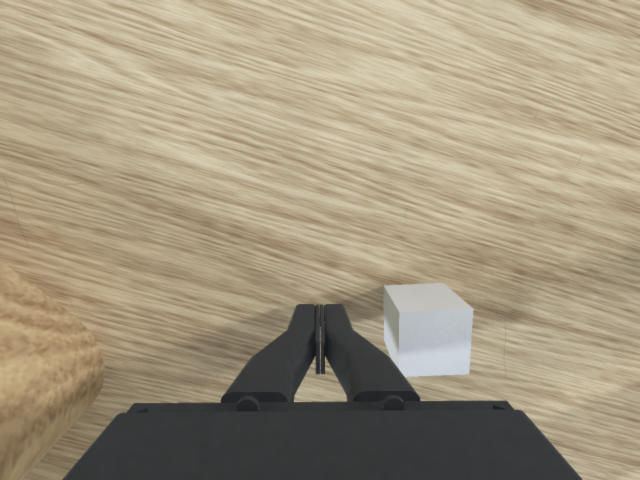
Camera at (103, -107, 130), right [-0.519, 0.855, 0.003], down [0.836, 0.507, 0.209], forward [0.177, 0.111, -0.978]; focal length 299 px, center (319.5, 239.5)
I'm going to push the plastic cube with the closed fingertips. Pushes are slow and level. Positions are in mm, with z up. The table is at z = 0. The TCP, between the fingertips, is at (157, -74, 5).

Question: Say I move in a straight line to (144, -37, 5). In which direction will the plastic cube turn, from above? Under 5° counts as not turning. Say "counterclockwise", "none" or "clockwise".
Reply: counterclockwise

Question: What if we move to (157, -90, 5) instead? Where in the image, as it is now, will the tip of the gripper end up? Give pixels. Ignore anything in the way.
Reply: (288, 300)
